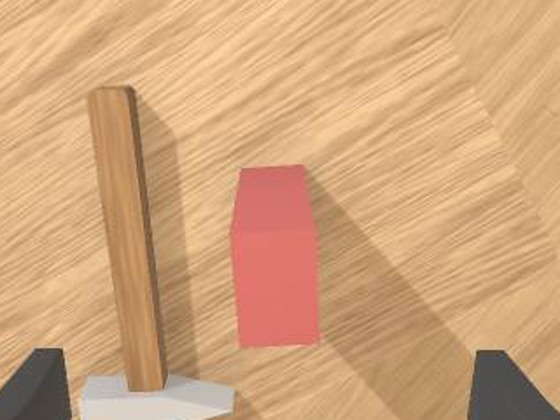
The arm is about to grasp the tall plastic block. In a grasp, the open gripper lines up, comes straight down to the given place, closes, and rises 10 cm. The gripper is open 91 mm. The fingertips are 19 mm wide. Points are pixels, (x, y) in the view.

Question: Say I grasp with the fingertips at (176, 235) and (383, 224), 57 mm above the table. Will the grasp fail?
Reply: No
